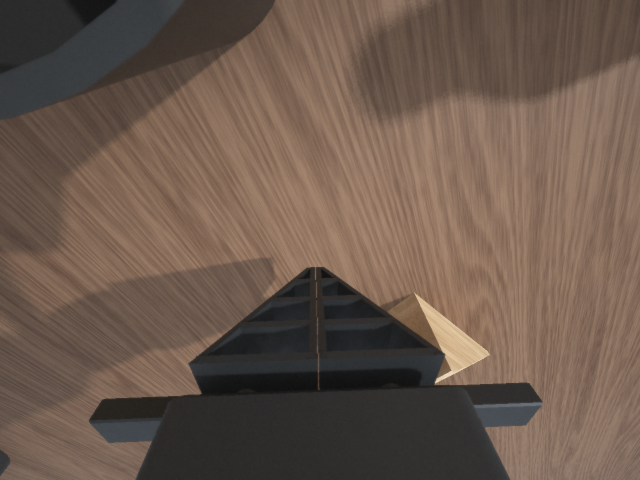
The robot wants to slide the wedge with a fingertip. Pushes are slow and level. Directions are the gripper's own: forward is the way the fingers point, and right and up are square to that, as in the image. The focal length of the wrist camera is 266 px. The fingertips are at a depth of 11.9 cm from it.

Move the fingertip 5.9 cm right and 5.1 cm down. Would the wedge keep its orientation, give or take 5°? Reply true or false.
true

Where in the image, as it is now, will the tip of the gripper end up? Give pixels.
(425, 349)

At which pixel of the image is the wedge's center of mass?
(438, 348)
